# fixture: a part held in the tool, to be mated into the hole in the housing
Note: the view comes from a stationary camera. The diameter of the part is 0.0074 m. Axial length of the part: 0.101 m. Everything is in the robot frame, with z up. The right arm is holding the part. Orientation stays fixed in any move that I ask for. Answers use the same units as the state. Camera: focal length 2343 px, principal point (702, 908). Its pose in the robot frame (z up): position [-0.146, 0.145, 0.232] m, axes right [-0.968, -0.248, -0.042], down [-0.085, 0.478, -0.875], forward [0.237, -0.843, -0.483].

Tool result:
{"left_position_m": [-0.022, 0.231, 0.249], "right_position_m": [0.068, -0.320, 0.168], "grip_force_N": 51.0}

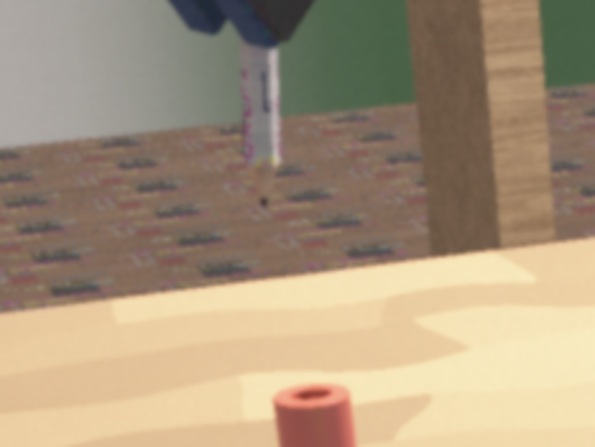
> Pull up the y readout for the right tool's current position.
-0.320

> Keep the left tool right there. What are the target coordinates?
[-0.022, 0.231, 0.249]
